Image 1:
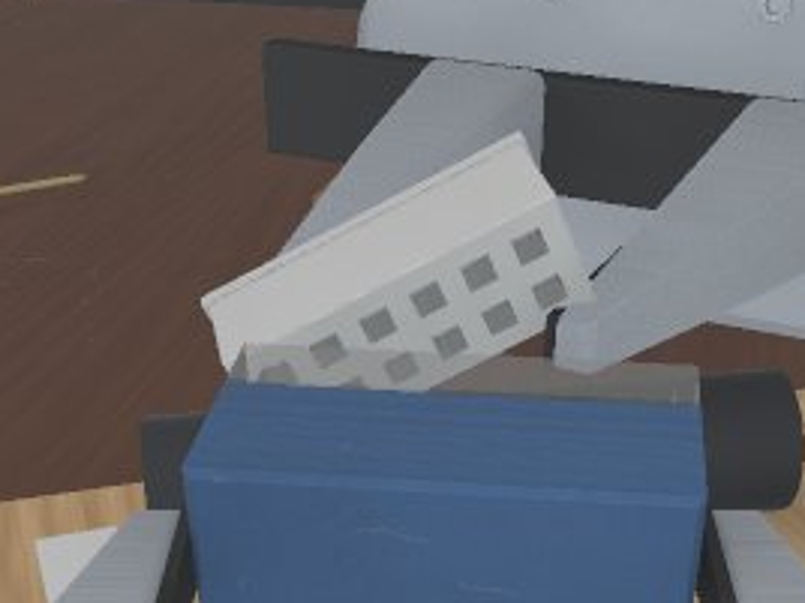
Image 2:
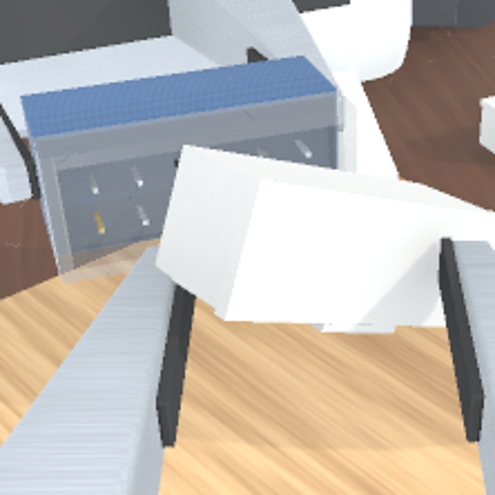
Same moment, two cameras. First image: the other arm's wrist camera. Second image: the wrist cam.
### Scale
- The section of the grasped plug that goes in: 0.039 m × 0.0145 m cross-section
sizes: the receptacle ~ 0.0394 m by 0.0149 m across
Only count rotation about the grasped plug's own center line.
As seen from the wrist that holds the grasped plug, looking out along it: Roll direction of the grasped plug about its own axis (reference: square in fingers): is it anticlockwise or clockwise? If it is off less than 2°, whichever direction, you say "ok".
Clockwise
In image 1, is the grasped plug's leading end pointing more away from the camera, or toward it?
Toward
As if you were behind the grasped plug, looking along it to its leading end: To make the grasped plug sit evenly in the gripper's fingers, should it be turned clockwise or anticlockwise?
Anticlockwise
